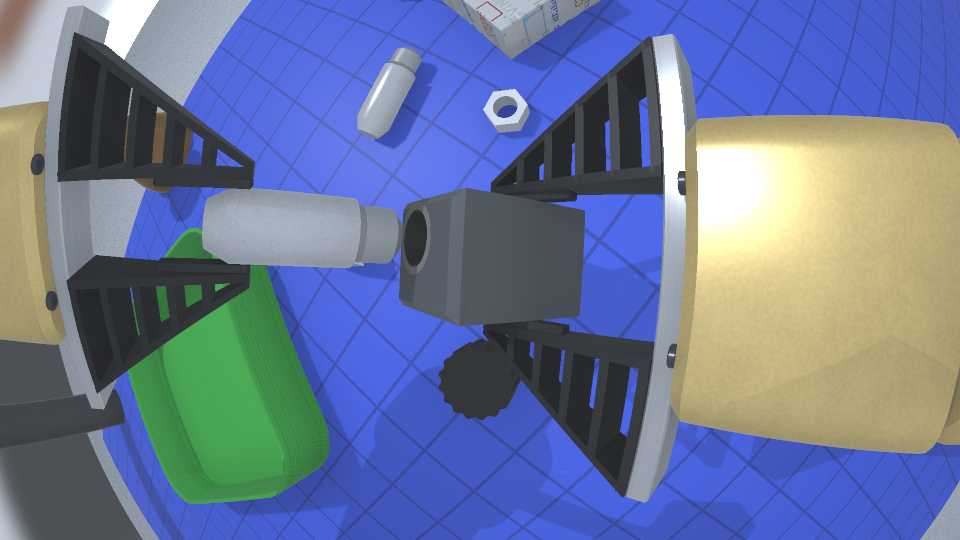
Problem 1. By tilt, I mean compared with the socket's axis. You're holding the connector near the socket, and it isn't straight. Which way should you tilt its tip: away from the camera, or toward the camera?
toward

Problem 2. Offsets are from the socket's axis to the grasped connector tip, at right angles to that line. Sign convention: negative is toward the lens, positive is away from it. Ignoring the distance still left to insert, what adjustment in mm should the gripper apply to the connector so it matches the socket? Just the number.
-4.8

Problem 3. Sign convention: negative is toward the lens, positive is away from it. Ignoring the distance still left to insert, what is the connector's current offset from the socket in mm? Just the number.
4.8
